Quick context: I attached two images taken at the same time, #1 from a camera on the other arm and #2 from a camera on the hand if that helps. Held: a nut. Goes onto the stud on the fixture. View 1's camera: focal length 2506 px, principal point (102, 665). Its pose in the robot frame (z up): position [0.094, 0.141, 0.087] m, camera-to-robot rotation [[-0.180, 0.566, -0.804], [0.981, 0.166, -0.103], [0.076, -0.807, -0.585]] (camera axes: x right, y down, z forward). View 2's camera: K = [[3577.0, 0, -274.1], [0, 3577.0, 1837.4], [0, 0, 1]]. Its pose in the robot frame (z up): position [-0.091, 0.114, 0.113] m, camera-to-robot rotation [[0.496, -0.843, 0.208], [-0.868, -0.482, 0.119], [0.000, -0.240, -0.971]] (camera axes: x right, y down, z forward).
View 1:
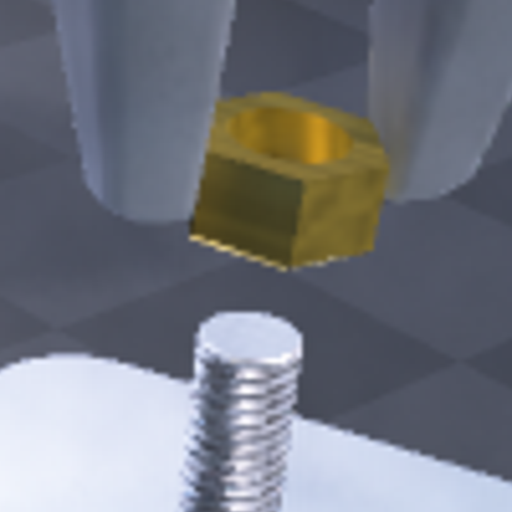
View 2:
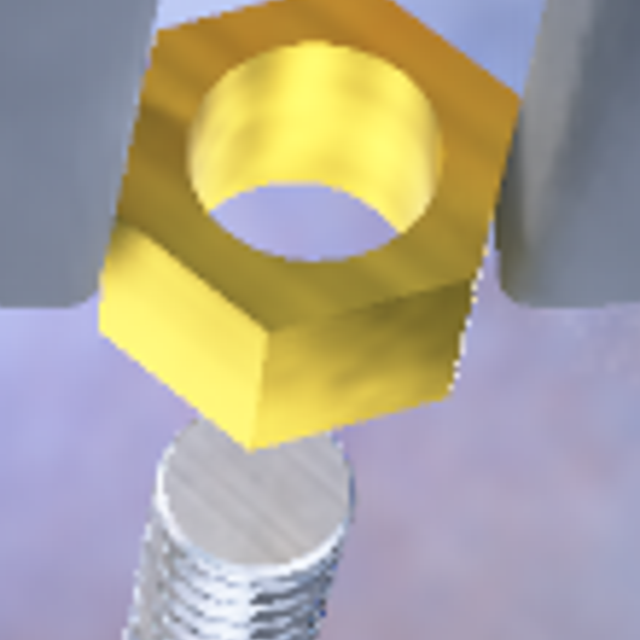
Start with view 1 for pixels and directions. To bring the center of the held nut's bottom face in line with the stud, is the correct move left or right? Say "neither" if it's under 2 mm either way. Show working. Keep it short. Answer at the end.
Leading end at (274, 224), stud at (250, 335)
Gap along the axis ≈ 7.3 mm
Pushed straight on, it lands at (258, 345)
Its miss has a component of 9.1 px right
Scale that way ≈ 18.29 px/mm
Offset = 9.1 / 18.29 = 0.5 mm
Answer: neither

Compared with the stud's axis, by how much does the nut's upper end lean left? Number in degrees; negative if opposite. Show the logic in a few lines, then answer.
Leading end at (274, 224)
10 mm back along its center line: (306, 45)
If it were straight, that would be at (296, 44)
The difference has a component of 10.0 px right
At about 19.81 px/mm, that's 10.0 / 19.81 = 0.5 mm
Its upper end leans asin(0.5 / 10) = 3° that way, so its leading end points left
Answer: -3

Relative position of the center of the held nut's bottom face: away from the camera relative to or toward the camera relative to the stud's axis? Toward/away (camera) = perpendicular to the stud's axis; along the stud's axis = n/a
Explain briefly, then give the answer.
View 1: leading end at (274, 224), stud at (250, 335)
View 2: leading end at (294, 284), stud at (256, 485)
Let g be the gap along the axis, d the offset away from view 1's camera, and s the offset to the right in view 1
s ≈ 0.5 mm
In view 1 it looks 5.9 mm out along the axis: 0.88 g + 0.47 d = 5.9
In view 2 it looks 5.1 mm out along the axis: 0.58 g - 0.8 d + 0.17 s = 5.1
Solving: g = 7.2 mm, d = -1.0 mm
Answer: toward
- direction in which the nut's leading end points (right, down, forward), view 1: [-0.13, 0.80, 0.58]
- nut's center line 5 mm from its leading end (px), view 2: (314, 154)
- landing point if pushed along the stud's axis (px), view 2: (255, 449)
